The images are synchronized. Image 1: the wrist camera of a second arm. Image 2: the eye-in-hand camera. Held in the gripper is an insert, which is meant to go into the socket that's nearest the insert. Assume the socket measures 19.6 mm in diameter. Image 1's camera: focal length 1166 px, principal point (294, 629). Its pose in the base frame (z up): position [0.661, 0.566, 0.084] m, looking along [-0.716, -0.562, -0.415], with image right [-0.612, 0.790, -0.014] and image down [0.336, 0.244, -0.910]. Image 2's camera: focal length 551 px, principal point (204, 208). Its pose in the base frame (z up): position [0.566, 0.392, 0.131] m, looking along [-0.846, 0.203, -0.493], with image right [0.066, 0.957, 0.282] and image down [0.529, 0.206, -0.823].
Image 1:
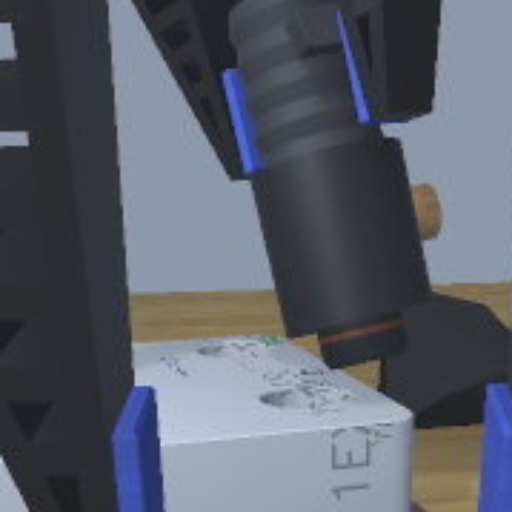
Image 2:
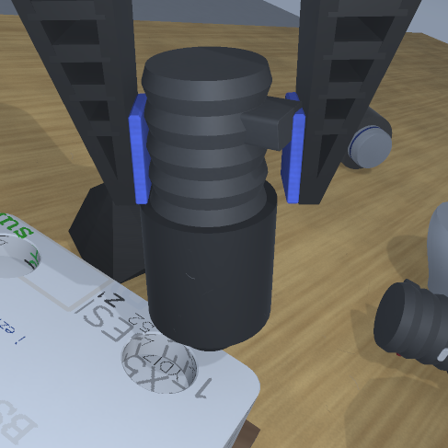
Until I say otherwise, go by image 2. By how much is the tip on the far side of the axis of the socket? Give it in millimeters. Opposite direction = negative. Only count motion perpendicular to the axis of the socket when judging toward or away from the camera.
+9.5

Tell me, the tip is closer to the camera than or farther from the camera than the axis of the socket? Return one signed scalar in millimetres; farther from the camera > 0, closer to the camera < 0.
+9.5
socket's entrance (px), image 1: (306, 396)
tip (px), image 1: (368, 361)
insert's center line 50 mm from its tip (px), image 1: (313, 108)
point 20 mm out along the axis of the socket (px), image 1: (305, 299)
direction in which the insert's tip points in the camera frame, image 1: [0.23, 0.95, 0.21]
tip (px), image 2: (210, 328)
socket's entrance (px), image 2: (160, 360)
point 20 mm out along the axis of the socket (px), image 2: (180, 302)
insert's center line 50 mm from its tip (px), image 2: (207, 155)
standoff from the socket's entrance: 7.6 mm
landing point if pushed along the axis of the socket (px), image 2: (201, 349)
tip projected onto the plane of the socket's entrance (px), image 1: (368, 398)

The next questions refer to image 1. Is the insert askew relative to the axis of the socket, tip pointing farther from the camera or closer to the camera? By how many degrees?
closer, 11°

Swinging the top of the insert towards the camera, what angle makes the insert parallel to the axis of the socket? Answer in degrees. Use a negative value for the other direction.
+11
